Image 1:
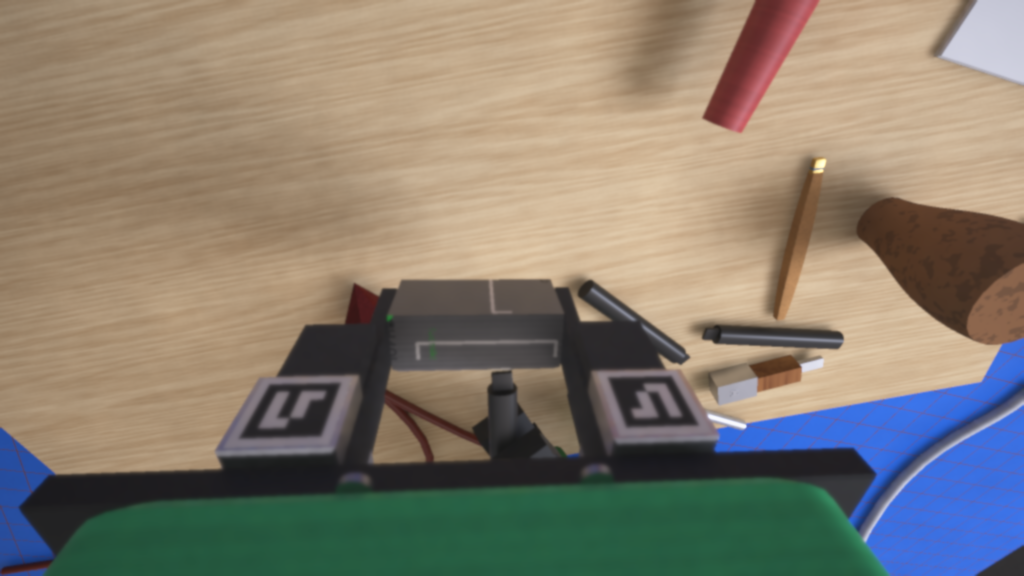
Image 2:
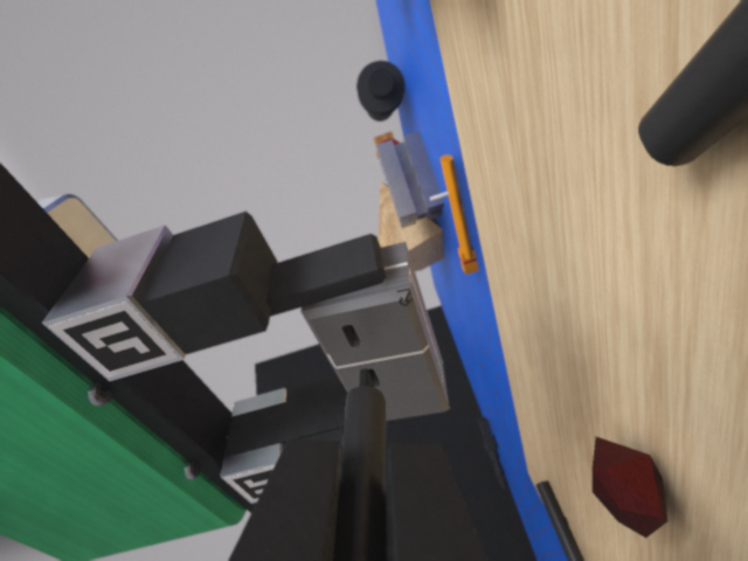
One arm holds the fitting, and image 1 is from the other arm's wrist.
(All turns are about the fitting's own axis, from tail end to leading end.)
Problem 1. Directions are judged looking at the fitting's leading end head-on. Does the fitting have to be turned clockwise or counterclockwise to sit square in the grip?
counterclockwise
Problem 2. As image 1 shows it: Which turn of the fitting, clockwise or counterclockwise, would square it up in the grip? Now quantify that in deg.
16° counterclockwise
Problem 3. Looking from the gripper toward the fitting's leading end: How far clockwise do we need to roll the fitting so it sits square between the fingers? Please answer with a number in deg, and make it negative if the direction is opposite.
16
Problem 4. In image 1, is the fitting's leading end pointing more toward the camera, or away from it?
toward
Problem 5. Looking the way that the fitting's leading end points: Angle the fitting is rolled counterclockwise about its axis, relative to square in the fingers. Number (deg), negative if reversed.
16
